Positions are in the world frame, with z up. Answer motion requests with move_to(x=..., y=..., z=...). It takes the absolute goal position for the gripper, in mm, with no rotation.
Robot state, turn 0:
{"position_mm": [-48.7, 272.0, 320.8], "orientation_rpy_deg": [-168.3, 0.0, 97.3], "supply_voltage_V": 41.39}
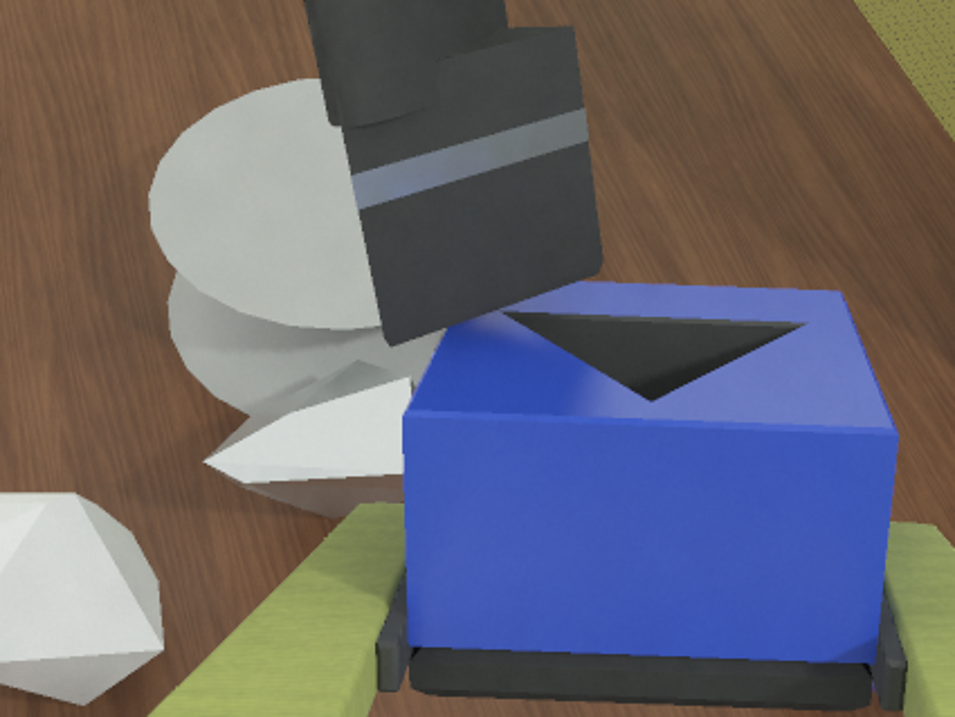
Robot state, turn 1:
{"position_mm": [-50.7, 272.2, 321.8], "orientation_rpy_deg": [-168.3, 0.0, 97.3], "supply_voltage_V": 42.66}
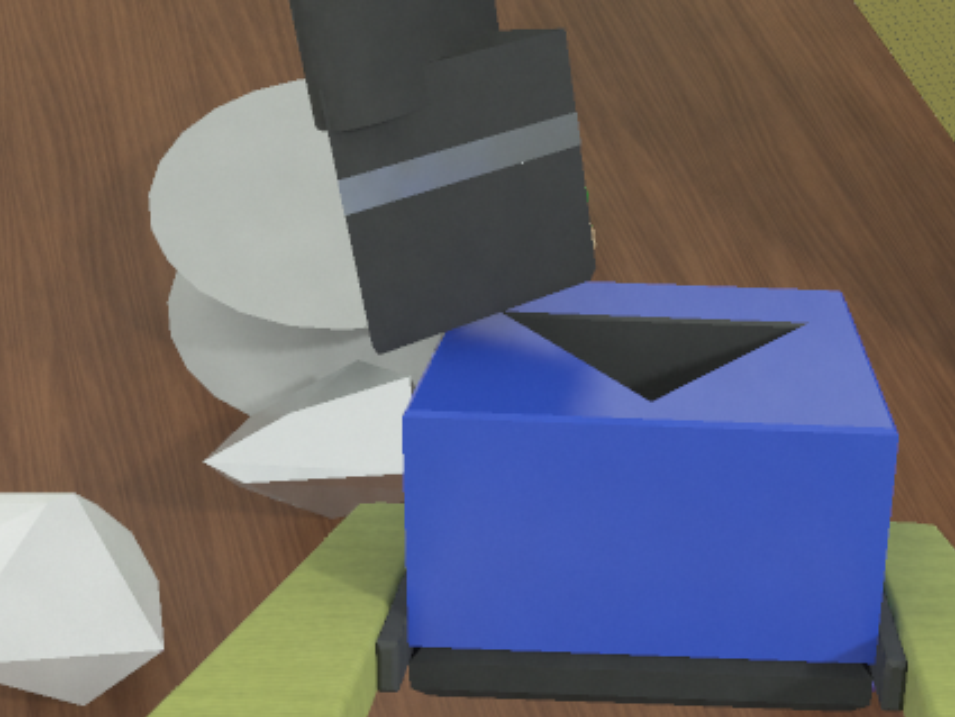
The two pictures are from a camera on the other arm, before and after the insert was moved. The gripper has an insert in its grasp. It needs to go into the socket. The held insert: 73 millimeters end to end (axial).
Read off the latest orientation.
[-168.3, 0.0, 97.3]
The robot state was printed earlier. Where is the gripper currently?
[-50.7, 272.2, 321.8]
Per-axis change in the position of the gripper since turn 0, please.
[-2.0, 0.2, 1.0]
